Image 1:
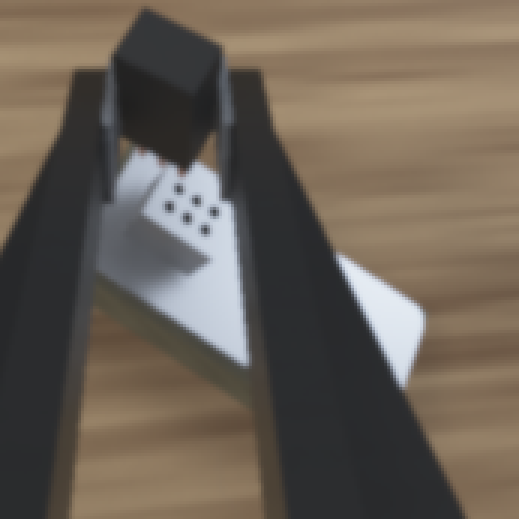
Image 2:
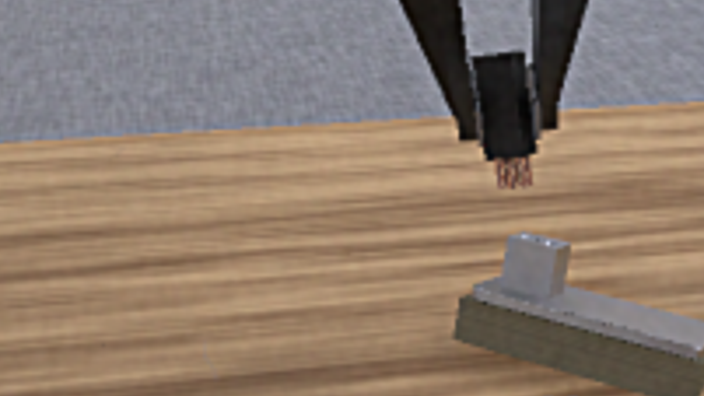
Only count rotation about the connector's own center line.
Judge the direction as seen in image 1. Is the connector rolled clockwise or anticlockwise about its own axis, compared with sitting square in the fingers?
clockwise
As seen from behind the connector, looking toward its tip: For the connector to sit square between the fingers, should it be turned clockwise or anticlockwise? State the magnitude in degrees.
29.7° anticlockwise
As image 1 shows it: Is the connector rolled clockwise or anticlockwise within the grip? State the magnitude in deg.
29.7° clockwise
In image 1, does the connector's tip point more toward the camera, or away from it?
away
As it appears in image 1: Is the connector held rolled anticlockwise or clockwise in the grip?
clockwise
